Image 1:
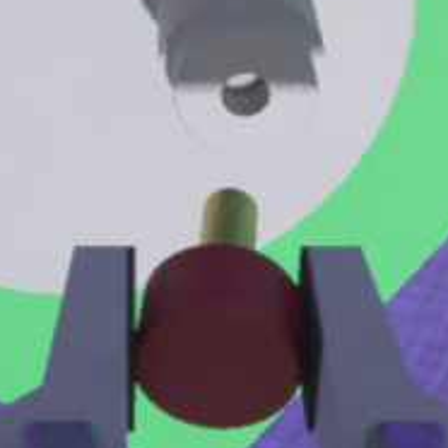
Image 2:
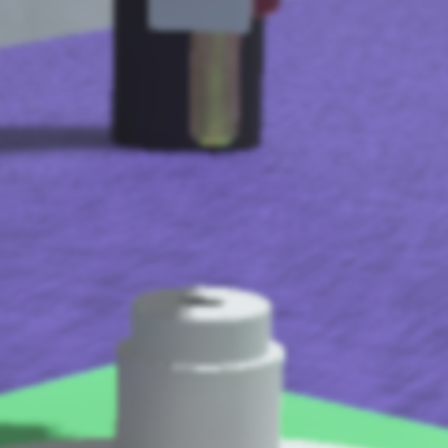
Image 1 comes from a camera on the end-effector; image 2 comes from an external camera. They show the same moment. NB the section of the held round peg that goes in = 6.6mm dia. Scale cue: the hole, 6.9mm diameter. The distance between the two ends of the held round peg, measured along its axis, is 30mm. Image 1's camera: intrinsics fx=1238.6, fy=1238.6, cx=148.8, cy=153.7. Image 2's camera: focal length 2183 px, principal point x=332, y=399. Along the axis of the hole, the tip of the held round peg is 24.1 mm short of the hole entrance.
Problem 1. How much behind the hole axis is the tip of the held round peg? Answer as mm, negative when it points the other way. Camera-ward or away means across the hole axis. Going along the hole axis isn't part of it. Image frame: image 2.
-3.5
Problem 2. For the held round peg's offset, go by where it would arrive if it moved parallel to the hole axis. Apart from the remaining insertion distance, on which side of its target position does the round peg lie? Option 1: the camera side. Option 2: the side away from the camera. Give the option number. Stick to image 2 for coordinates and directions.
1
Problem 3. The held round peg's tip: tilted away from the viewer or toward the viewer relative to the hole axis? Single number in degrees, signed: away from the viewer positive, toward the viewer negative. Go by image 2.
6
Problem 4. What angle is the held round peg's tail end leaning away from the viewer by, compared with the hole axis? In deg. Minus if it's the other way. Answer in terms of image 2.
-6
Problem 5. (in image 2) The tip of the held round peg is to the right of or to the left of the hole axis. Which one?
right
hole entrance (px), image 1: x=245, y=95
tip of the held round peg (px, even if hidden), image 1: x=231, y=204
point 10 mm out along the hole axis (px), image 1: x=250, y=133
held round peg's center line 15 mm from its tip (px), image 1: x=224, y=281
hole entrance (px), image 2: x=201, y=302
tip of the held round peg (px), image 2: x=213, y=141
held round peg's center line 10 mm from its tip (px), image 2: x=215, y=71
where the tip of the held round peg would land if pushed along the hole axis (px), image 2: x=209, y=307
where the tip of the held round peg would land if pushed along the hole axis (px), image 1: x=221, y=104
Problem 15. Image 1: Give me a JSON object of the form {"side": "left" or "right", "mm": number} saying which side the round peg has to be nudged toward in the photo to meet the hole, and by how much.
{"side": "right", "mm": 3.5}
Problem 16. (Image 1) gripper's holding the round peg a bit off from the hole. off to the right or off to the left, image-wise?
to the left
